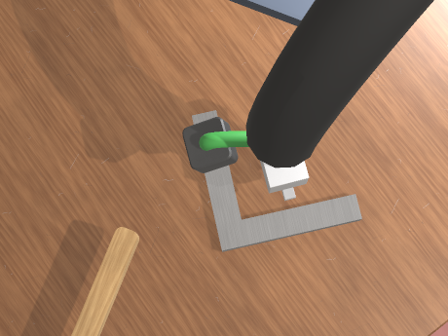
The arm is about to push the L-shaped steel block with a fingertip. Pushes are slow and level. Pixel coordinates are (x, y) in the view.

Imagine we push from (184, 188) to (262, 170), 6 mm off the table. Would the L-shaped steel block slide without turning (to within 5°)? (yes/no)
no
